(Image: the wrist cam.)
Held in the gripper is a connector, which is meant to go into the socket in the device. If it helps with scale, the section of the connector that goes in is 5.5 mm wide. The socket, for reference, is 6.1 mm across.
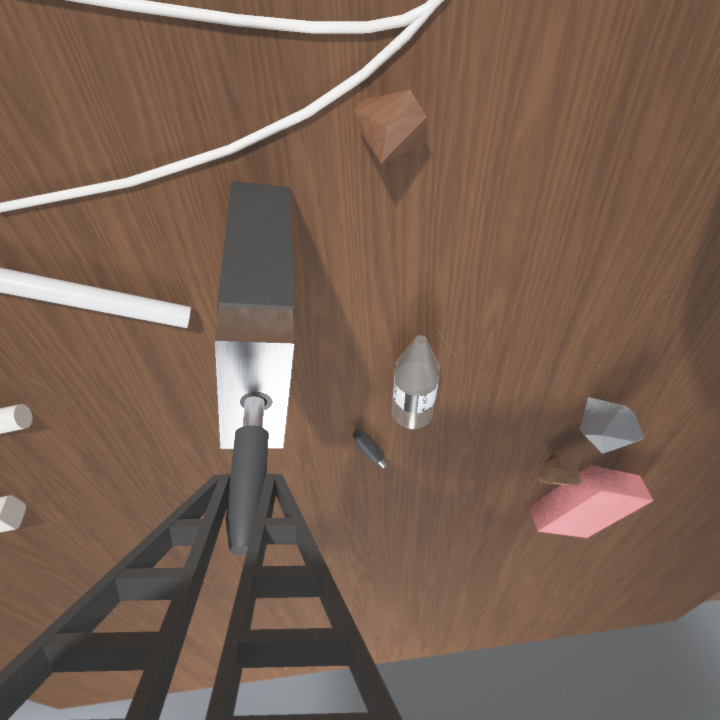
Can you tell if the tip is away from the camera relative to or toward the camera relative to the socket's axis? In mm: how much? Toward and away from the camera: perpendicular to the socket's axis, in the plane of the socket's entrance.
Toward, 3 mm

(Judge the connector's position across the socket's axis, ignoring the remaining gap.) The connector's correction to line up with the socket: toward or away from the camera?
Away

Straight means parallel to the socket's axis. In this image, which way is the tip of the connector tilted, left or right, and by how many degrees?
Right, 2.3 degrees

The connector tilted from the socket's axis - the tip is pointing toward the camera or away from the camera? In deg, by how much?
Toward, 5.0 degrees

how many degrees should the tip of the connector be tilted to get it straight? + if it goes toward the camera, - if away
-5.0°
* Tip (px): [254, 399]
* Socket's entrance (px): [256, 402]
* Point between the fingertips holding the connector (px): [249, 482]
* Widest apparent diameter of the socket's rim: 22 px
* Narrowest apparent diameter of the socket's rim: 13 px
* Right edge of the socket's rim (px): [267, 402]
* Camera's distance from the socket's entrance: 14.7 cm
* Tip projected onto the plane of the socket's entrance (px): [255, 396]
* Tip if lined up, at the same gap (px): [256, 405]
